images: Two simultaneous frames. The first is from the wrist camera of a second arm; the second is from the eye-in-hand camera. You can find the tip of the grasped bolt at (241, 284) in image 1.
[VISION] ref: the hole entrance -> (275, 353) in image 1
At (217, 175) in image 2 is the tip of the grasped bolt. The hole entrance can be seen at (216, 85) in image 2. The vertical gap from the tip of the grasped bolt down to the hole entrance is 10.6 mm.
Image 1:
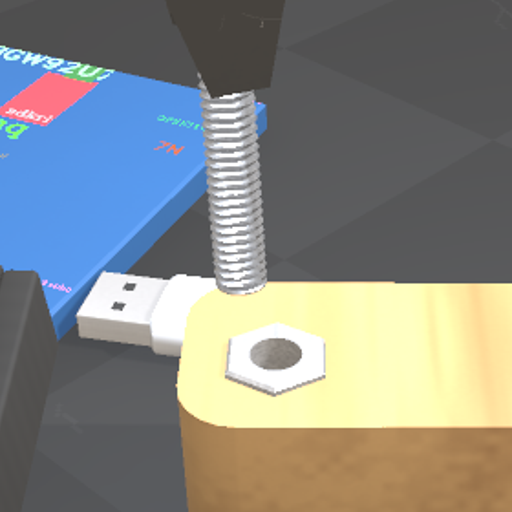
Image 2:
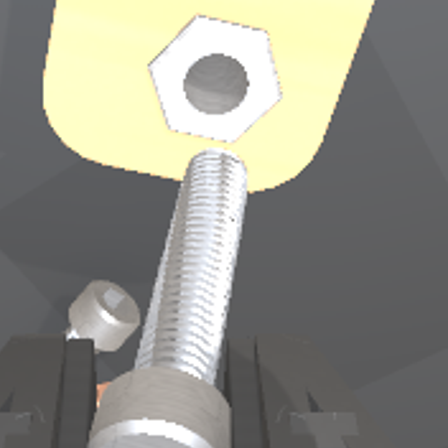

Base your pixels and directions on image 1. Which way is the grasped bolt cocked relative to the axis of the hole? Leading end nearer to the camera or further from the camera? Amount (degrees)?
nearer, 8°
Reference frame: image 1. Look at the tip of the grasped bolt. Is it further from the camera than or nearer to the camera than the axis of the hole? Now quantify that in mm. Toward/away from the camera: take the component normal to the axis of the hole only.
nearer, 0.4 mm
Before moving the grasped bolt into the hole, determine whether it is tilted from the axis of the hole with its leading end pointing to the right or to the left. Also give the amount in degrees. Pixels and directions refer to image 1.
right, 1°
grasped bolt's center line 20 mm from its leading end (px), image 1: (229, 117)
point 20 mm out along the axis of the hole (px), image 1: (271, 211)
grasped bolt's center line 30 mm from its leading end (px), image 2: (171, 392)
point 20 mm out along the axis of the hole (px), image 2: (225, 194)
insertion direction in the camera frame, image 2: [0.00, -0.67, 0.74]
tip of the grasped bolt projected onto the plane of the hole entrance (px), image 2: (213, 120)
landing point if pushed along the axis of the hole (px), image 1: (245, 357)
